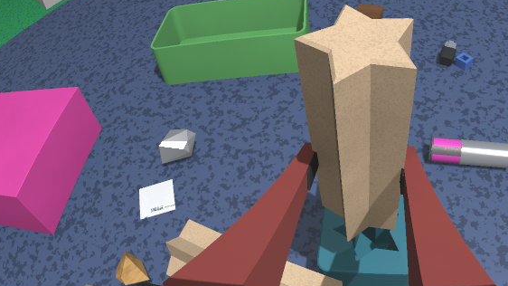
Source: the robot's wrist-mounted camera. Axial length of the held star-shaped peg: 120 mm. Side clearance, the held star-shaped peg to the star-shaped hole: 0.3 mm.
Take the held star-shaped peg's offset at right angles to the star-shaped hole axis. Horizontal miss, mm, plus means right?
-4.1 mm

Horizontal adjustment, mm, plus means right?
4.1 mm

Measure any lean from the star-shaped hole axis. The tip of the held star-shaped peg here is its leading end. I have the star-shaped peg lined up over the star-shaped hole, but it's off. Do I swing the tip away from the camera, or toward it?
Toward the camera.

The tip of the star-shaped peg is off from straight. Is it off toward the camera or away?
away

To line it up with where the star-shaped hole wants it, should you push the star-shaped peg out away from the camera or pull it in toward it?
Push out

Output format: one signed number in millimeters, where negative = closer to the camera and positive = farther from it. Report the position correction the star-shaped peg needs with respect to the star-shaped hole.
2.8
